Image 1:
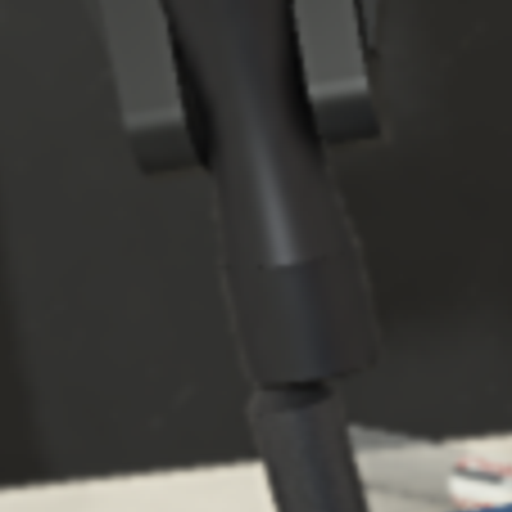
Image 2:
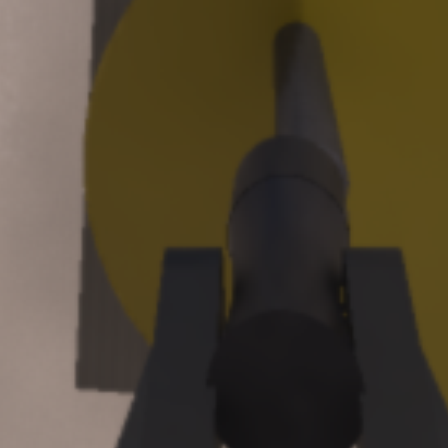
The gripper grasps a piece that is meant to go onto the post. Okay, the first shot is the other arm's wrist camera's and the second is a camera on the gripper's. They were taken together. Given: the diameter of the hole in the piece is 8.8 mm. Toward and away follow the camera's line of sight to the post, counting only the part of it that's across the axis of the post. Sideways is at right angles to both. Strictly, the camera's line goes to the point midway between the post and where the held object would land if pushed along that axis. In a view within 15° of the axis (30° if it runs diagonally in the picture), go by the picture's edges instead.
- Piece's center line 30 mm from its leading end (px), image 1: x=239, y=35
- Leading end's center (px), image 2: x=289, y=192
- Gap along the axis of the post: 0.9 mm
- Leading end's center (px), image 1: x=315, y=367
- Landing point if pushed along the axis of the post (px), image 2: x=288, y=188
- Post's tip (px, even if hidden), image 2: x=313, y=188
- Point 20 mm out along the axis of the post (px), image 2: x=324, y=281
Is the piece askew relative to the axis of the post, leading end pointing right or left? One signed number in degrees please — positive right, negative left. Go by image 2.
1.9
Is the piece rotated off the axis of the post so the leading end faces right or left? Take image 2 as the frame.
Right
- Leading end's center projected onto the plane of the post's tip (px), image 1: x=318, y=377
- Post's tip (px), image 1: x=288, y=382
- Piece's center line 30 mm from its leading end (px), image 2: x=286, y=356
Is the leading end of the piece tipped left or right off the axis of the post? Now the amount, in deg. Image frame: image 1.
Left, 1.9 degrees
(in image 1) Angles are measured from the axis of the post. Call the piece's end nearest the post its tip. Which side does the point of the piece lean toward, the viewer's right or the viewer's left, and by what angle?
The viewer's left, 1.9°
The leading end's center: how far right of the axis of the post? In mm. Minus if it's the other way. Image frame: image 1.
2.7
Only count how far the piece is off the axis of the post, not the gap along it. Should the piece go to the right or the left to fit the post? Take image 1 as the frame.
It should go to the left.
